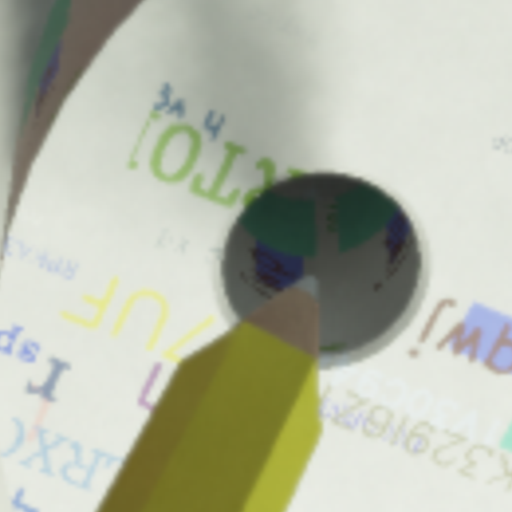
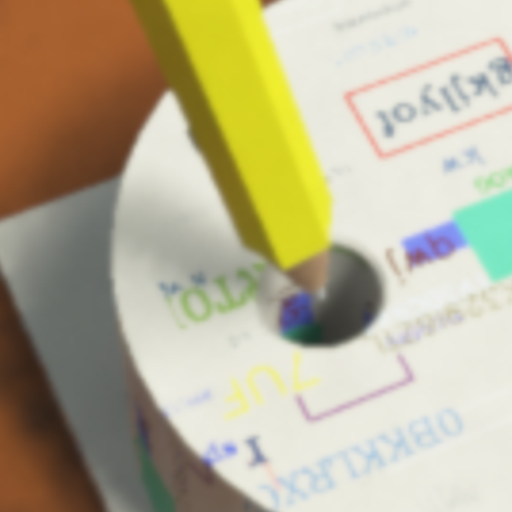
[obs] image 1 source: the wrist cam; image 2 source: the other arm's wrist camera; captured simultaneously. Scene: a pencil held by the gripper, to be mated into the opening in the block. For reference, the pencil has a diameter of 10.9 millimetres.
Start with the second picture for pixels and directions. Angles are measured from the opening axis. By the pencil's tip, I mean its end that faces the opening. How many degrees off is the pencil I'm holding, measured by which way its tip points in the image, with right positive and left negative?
9.5°
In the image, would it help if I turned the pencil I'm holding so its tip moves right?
No
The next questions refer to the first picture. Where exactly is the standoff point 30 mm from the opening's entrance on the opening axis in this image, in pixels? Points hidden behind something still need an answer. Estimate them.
(331, 468)
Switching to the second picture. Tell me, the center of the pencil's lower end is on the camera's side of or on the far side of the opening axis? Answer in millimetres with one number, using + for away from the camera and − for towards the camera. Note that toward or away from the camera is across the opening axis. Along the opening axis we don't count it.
-1.1
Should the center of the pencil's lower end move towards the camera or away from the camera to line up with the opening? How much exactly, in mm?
Away, 1.1 mm
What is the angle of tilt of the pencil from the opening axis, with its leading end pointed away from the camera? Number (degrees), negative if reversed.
8.7
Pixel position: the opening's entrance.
(318, 289)
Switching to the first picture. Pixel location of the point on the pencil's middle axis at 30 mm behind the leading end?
(215, 467)
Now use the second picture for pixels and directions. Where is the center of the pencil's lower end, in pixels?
(319, 297)
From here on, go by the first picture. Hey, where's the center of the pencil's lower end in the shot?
(309, 282)
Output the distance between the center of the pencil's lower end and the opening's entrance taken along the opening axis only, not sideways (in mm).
0.3 mm
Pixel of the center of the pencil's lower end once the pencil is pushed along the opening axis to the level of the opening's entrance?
(309, 280)
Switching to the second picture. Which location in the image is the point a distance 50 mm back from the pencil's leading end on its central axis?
(230, 85)
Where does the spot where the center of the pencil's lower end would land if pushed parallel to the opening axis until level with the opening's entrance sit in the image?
(319, 298)
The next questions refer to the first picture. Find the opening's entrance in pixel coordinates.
(320, 270)
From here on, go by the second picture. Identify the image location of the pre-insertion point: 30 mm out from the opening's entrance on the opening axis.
(316, 129)
